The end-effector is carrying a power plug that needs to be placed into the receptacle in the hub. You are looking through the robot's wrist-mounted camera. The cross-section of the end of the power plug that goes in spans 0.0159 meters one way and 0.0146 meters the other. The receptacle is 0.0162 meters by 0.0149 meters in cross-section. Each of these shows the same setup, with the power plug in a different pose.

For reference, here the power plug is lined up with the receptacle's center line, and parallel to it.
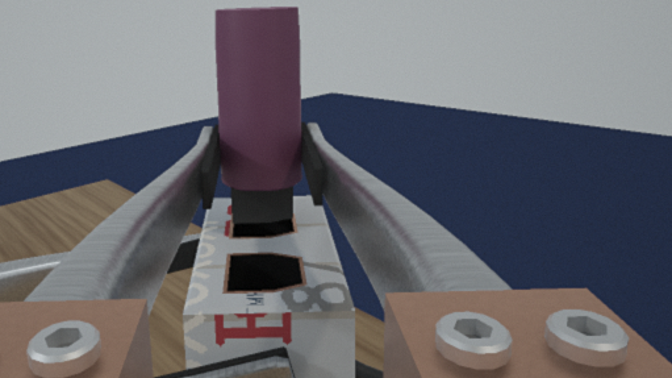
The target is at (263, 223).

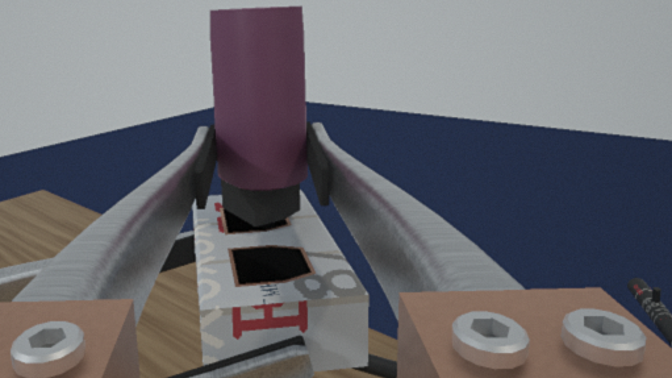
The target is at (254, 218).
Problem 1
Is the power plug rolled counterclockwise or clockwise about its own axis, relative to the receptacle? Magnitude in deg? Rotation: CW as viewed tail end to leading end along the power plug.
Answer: 24° counterclockwise

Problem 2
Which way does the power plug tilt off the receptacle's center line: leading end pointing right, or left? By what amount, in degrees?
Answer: 1° right
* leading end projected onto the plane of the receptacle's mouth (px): (263, 219)
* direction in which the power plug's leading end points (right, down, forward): [0.05, 0.98, 0.22]
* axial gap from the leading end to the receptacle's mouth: 2 mm

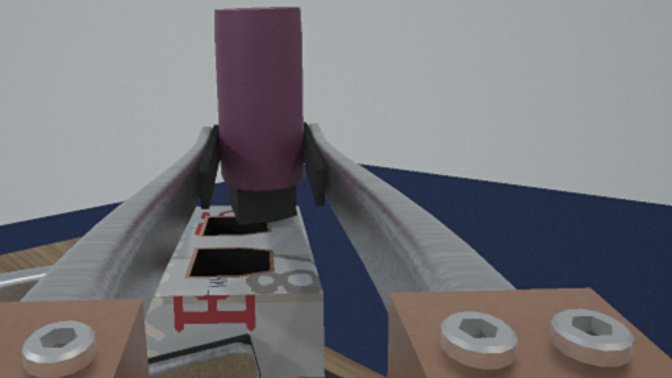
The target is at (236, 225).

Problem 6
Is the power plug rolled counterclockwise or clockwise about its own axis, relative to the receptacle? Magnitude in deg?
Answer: 11° counterclockwise

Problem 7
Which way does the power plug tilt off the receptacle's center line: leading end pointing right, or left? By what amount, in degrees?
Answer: 0°
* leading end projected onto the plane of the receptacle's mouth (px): (263, 218)
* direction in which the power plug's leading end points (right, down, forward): [0.04, 0.97, 0.23]
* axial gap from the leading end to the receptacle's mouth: 2 mm

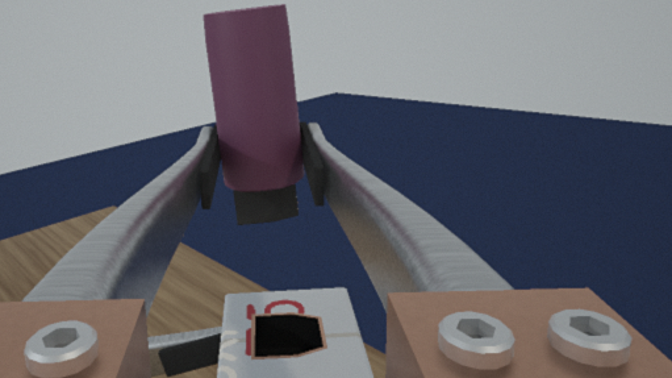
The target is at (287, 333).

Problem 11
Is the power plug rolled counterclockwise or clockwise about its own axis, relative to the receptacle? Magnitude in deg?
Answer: 1° clockwise

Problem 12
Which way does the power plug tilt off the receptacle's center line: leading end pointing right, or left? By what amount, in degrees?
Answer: 3° right
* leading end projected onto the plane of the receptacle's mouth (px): (273, 293)
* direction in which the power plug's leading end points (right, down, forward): [0.12, 0.97, 0.22]
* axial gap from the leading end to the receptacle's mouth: 23 mm

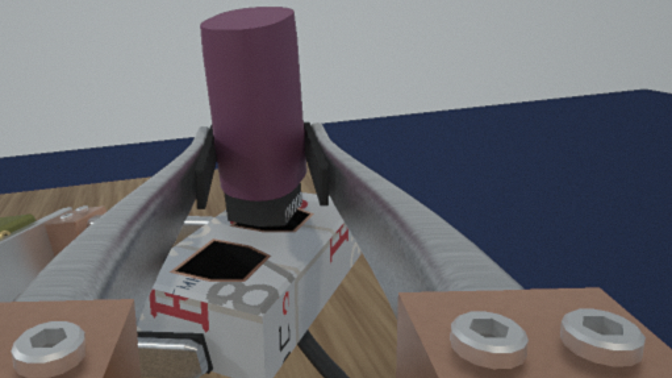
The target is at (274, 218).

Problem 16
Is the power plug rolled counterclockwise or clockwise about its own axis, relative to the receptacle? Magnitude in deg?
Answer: 1° counterclockwise

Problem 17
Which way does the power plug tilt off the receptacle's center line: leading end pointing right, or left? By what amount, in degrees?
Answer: 3° right
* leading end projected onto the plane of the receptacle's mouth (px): (267, 216)
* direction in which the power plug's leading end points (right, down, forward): [0.10, 0.92, 0.38]
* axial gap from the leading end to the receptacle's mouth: 2 mm

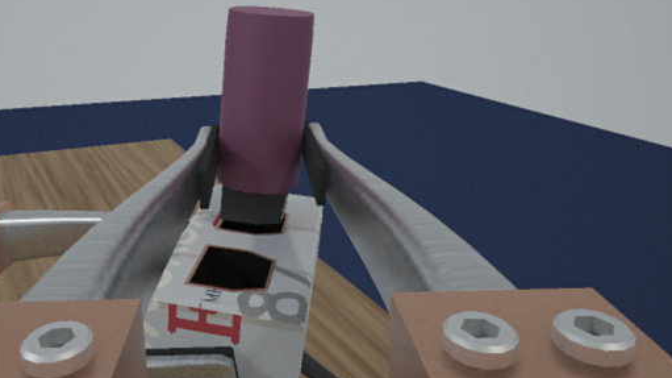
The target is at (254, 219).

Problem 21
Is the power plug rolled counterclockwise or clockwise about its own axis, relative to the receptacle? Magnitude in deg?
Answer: 0°

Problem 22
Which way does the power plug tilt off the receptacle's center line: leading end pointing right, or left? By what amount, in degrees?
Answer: 0°
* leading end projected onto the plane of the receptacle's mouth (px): (254, 219)
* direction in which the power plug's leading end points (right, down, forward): [-0.07, 0.96, 0.28]
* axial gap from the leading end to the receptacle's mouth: 2 mm

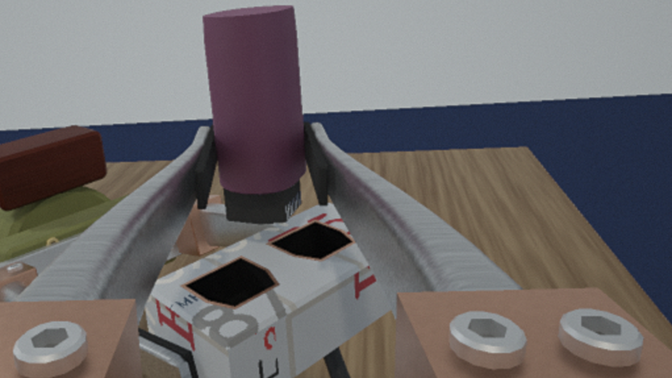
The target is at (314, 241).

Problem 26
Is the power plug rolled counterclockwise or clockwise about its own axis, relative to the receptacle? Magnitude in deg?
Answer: 25° counterclockwise

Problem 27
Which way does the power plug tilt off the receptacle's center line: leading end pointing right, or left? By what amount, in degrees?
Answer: 0°
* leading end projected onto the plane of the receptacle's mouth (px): (269, 236)
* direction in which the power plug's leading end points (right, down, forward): [0.09, 0.96, 0.27]
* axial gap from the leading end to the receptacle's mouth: 7 mm

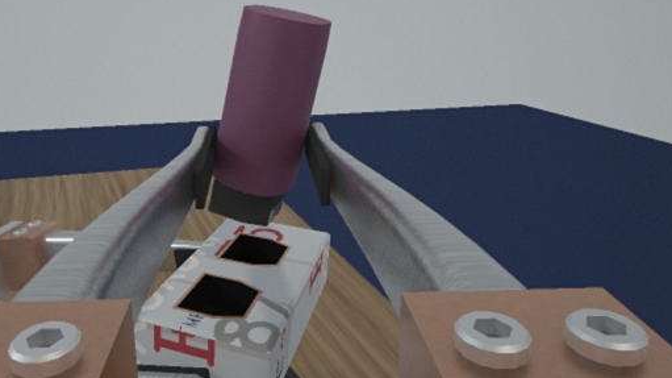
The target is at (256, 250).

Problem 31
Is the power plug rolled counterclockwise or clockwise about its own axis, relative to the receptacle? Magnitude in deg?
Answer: 1° clockwise

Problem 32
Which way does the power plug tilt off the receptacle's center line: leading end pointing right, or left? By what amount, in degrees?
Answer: 8° left
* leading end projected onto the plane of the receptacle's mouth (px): (244, 263)
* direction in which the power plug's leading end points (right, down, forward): [-0.19, 0.94, 0.30]
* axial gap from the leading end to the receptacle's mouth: 15 mm
